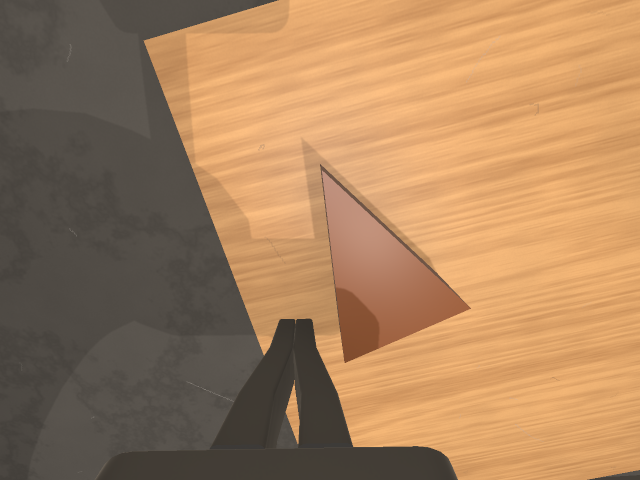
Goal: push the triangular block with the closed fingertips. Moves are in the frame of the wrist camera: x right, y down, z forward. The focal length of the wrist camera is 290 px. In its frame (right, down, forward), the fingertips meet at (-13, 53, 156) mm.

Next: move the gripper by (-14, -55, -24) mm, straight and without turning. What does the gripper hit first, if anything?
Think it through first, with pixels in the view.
Path of the gripper's tip: (296, 337) to (261, 234)
Height above the table: 11 mm to 16 mm
Nothing is in the way.
Answer: Nothing
